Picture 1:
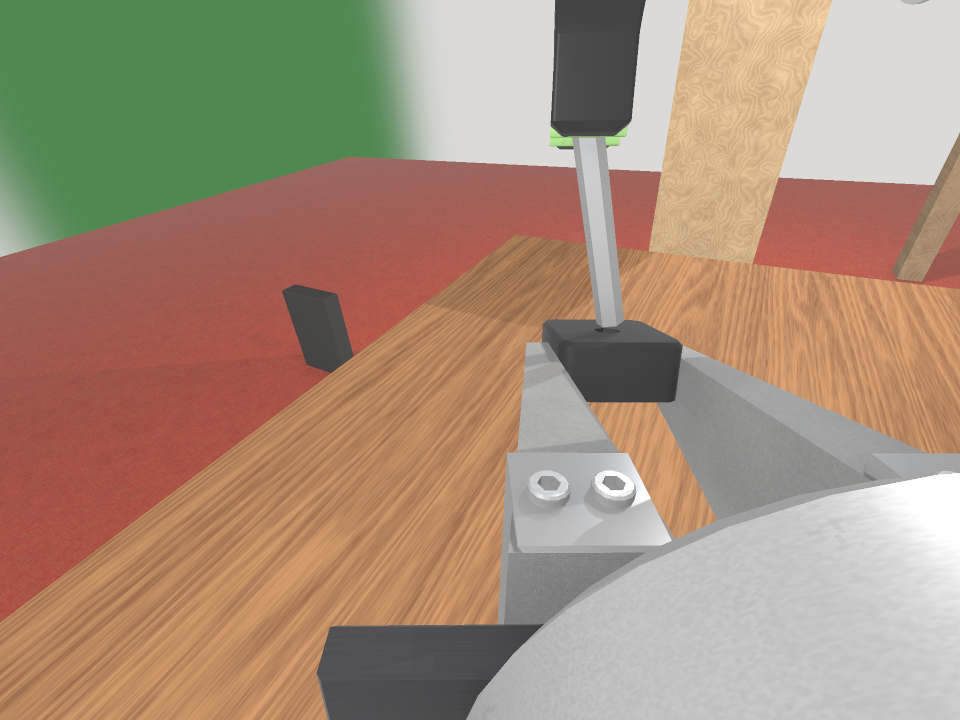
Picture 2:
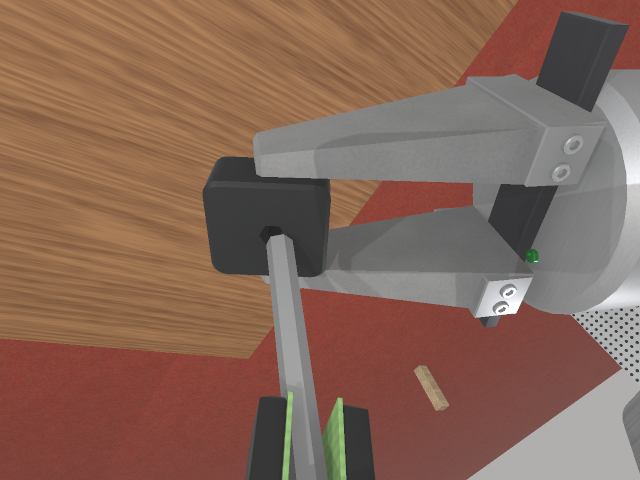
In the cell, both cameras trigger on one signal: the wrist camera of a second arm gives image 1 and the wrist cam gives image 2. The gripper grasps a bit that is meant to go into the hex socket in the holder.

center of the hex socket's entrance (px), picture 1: (607, 330)
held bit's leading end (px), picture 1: (610, 323)
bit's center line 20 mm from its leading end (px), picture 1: (602, 254)
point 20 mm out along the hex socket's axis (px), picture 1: (613, 259)
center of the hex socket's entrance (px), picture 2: (272, 235)
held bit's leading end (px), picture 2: (279, 241)
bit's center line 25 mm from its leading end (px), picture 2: (288, 320)
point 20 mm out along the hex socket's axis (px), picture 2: (265, 283)
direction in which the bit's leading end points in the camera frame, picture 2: [-0.16, -0.77, 0.61]
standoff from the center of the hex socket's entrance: 3 mm
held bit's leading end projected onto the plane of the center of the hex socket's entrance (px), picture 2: (279, 236)
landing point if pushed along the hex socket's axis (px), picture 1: (609, 332)

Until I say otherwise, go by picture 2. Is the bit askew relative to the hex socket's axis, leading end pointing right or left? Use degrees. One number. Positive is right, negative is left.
-11

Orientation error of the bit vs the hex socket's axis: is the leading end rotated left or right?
left

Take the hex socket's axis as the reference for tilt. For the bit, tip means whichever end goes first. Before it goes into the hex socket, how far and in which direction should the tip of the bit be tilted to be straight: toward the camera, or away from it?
13° away from the camera

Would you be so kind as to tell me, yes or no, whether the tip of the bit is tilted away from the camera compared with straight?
No

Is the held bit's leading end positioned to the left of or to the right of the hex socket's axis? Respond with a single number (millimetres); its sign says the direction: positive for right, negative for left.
2

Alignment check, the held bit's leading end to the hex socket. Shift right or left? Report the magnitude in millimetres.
left, 2 mm

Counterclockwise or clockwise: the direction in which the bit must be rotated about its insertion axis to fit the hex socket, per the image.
clockwise

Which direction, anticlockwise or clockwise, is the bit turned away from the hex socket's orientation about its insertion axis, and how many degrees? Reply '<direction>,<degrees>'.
anticlockwise,10
